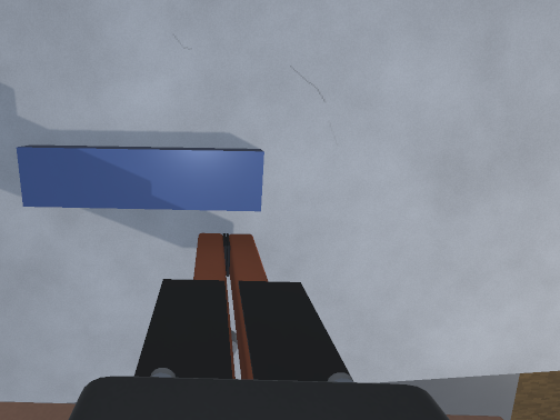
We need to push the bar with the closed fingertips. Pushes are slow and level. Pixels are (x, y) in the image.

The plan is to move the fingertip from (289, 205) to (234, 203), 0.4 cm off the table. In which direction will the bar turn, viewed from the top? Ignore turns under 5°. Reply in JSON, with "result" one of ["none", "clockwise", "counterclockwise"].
{"result": "none"}
